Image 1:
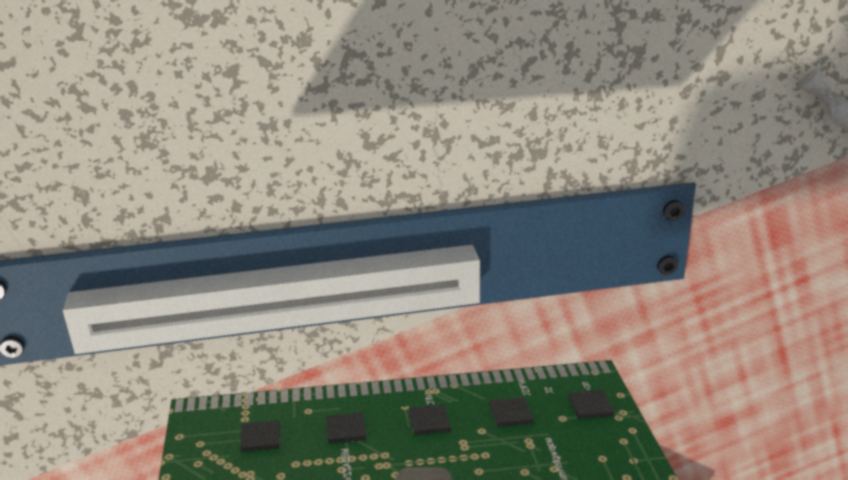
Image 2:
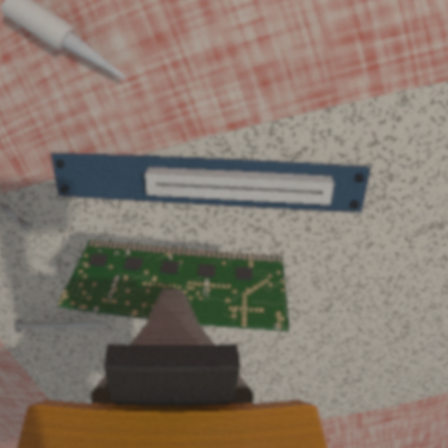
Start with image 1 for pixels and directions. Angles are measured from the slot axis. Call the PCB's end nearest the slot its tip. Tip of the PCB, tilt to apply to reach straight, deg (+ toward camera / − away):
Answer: 2°

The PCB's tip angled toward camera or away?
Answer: away

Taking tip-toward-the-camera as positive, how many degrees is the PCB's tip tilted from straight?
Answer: -2 degrees

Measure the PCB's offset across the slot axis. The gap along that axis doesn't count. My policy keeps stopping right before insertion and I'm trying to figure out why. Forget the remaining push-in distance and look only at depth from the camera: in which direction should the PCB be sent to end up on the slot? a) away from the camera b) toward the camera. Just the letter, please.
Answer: a

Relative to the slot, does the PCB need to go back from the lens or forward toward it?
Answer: Back from the lens, 6.5 mm.

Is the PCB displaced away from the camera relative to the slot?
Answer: No

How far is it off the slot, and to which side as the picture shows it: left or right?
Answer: 20.7 mm to the right

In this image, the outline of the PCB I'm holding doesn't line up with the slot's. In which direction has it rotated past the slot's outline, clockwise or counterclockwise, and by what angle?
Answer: Clockwise, 2°.

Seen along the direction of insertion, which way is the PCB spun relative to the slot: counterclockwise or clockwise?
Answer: It's spun clockwise.

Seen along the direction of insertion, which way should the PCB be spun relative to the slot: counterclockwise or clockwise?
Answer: It should be spun counterclockwise.
